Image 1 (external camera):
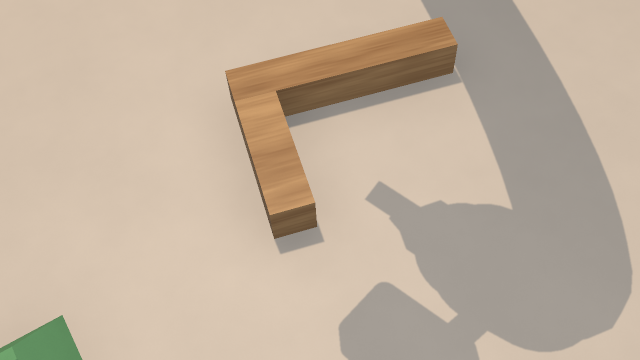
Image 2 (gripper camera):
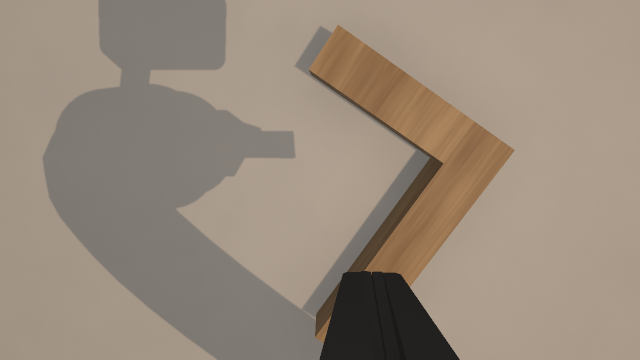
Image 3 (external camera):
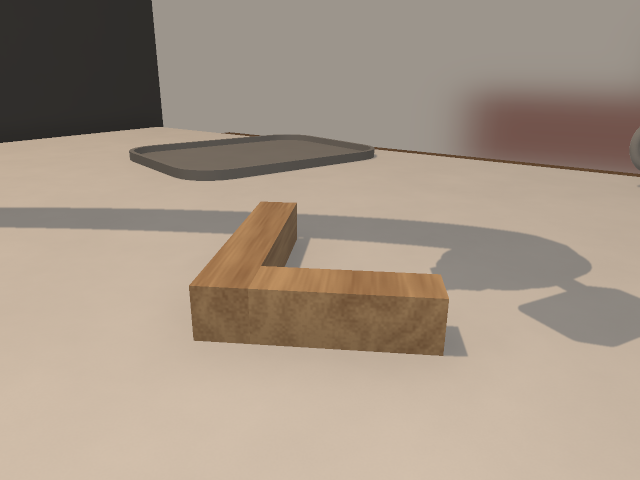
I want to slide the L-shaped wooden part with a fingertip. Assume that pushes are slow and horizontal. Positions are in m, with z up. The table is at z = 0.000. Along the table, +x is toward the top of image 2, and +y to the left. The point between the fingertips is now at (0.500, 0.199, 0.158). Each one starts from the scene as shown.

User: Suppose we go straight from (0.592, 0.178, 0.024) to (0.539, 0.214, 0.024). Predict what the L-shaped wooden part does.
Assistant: It slides, and turns counterclockwise by about 25° (seen from above).

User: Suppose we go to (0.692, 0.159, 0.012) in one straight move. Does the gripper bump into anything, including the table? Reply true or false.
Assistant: false

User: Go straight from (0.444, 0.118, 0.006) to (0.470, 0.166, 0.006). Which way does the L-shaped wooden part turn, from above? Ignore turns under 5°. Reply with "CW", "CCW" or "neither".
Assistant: CW

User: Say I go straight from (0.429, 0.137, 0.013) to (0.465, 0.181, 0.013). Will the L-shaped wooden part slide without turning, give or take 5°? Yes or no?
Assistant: No

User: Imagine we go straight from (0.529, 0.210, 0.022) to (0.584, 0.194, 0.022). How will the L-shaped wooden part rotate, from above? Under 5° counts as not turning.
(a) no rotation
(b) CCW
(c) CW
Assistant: c

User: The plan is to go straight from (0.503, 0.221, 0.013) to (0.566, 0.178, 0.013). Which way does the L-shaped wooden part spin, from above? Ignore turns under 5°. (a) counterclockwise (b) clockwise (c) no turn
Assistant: b

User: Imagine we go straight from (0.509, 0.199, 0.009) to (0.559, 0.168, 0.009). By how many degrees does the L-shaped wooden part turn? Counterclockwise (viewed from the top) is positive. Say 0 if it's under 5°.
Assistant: -12
